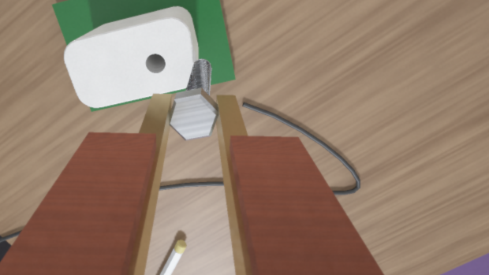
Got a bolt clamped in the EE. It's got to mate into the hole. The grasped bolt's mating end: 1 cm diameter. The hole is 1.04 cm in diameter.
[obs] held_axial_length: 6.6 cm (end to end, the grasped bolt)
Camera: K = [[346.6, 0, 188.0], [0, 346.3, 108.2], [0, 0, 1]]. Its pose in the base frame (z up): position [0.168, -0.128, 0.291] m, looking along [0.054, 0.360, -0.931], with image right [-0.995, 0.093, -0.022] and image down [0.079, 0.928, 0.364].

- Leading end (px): (202,67)
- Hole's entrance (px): (155,63)
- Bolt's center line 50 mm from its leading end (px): (195,102)
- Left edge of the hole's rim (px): (145,63)
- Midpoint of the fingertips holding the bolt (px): (193,105)
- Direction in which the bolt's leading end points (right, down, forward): [0.08, -0.37, 0.92]
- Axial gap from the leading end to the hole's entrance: 3 mm
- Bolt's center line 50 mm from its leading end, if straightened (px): (204,101)
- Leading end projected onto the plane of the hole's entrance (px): (202,66)
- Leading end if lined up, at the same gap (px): (155,64)

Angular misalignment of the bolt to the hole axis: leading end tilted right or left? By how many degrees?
Right, 4°

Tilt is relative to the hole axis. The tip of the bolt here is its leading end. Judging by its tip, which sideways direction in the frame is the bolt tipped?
Right

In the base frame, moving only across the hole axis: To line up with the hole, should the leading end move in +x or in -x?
+x

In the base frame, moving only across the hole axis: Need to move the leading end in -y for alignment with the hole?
Yes

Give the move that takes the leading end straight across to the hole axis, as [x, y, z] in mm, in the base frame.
[23.7, -3.7, 0.0]

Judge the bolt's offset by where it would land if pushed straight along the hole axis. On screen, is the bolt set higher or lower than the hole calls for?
lower

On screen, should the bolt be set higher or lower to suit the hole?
higher

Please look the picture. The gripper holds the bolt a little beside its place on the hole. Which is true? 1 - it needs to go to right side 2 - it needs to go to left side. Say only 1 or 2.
2

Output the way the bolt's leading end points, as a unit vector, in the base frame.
[-0.06, 0.00, -1.00]
